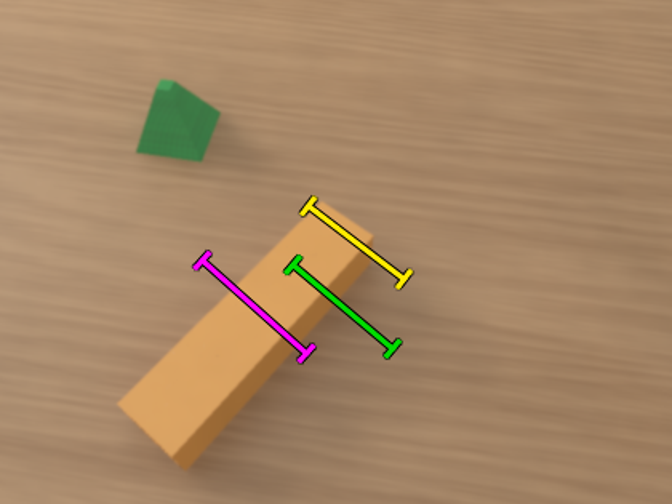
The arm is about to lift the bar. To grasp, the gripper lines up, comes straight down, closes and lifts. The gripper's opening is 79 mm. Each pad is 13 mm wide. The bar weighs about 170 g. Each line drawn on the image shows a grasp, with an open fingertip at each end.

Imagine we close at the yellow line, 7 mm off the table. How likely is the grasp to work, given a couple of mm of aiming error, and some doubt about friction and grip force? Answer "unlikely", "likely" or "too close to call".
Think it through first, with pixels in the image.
Open fingertips: (308, 206) and (404, 279)
Way in: clear.
The fingers overlap it by 24 mm from their tips.
Width at the pads: 38 mm
Once gripped, the pads press on it head-on.
Weight: about 170 g
Center of mass: (259, 325), 78 mm horizontally from the middle of where it's gripped
The pads can hold that.
Answer: likely
